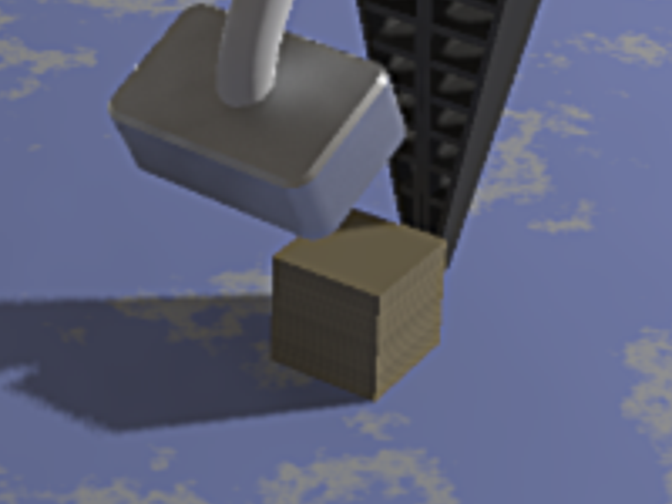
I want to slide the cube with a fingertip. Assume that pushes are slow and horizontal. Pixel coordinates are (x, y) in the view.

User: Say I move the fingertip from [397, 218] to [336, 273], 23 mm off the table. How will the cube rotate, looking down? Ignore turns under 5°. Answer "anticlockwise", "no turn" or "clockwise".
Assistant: anticlockwise
